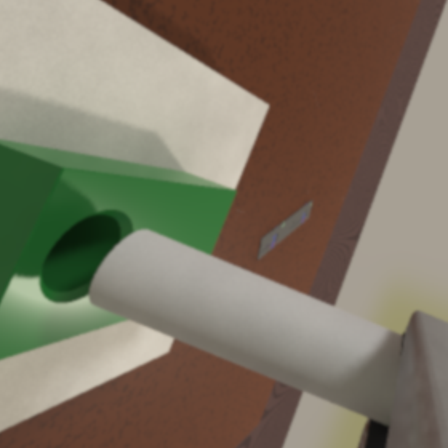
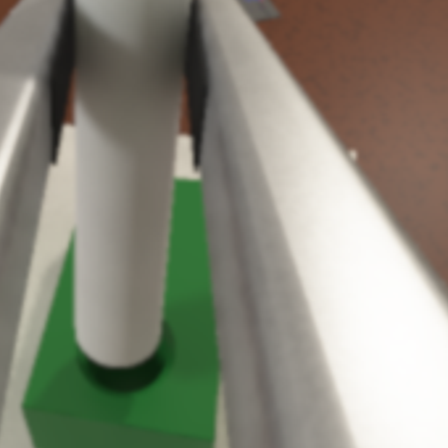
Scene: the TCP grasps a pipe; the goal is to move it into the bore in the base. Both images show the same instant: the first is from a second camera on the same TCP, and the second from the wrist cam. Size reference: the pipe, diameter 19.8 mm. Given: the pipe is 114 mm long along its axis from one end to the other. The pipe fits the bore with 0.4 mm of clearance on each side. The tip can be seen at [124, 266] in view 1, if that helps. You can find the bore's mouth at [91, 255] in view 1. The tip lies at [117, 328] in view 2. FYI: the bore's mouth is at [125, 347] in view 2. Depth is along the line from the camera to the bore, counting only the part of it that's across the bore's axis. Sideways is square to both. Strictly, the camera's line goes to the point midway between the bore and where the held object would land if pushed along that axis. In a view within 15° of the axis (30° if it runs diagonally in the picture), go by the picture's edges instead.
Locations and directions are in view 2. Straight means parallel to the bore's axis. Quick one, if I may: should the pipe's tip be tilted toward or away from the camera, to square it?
Away
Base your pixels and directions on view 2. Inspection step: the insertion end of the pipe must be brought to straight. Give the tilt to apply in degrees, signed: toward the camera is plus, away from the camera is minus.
-7.2°
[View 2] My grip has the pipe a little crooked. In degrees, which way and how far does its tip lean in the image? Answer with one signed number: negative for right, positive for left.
6.0°
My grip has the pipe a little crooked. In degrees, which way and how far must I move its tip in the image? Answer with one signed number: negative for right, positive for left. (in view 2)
-6.0°
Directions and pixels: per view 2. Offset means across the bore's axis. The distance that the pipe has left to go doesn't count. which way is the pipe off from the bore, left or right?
left
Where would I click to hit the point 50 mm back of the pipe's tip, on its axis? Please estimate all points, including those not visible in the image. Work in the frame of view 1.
[308, 342]
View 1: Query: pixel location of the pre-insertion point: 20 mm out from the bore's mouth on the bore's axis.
[158, 282]
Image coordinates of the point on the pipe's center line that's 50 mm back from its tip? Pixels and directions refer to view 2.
[125, 160]
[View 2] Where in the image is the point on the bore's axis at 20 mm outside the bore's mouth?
[120, 300]
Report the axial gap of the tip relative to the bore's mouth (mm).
11 mm
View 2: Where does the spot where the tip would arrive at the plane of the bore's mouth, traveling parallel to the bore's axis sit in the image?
[120, 352]
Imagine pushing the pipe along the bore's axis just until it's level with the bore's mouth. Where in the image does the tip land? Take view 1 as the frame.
[87, 252]
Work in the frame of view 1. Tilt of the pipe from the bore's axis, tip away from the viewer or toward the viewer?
toward
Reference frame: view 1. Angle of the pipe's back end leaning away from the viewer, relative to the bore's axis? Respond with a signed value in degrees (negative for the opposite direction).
9.3
